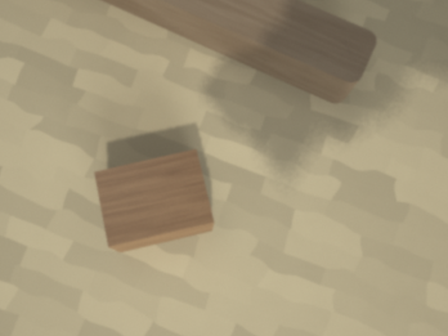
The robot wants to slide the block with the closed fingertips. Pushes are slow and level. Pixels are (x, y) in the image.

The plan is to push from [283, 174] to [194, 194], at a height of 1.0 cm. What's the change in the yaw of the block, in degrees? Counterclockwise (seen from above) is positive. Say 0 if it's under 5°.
0
